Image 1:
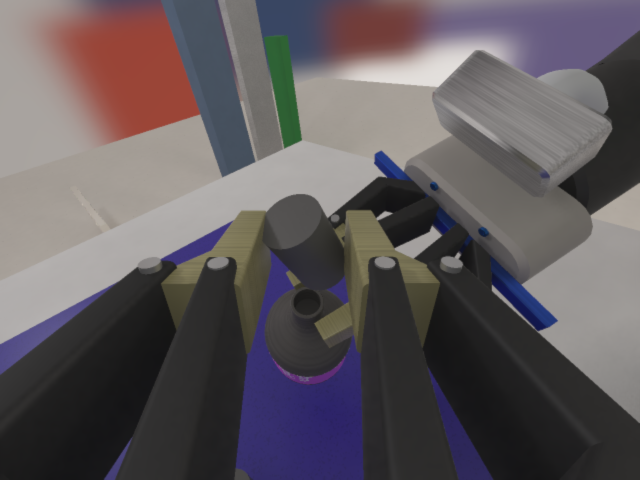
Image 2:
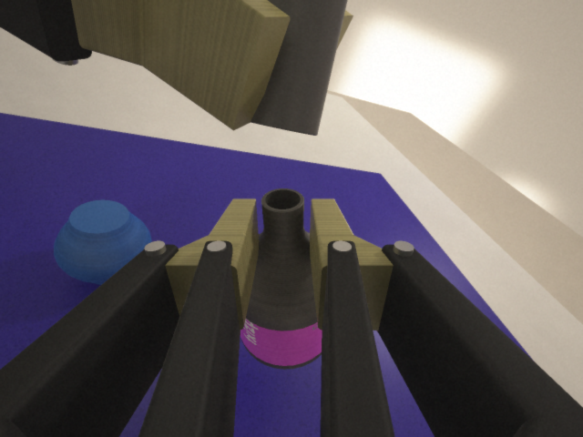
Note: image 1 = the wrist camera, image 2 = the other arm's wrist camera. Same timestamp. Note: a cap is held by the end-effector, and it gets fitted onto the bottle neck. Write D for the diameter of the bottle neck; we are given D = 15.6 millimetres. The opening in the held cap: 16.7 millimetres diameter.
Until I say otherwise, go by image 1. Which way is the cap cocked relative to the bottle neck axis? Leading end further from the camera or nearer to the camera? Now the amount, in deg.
2° nearer
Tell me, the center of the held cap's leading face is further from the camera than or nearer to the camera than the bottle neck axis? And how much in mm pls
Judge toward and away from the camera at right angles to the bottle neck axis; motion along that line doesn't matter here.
4 mm further
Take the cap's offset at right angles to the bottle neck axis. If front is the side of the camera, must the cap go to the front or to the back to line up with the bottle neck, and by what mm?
To the front, 4 mm.
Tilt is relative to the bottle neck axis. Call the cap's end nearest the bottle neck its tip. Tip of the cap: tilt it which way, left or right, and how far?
21° to the left
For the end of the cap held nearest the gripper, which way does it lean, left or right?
left
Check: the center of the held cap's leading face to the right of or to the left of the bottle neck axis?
right
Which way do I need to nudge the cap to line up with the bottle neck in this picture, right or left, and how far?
Left, 7 mm
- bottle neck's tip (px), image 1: (307, 301)
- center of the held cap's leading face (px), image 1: (322, 265)
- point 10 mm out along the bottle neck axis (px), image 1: (306, 293)
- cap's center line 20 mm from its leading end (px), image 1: (302, 237)
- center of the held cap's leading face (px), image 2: (279, 127)
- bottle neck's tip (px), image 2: (282, 199)
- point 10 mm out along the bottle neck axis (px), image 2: (282, 174)
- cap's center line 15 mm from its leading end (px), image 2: (290, 66)
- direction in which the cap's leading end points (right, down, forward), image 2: [-0.20, 0.92, 0.33]
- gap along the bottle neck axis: 28 mm
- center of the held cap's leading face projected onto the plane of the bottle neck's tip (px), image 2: (282, 211)
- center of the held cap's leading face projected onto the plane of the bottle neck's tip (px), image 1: (321, 294)
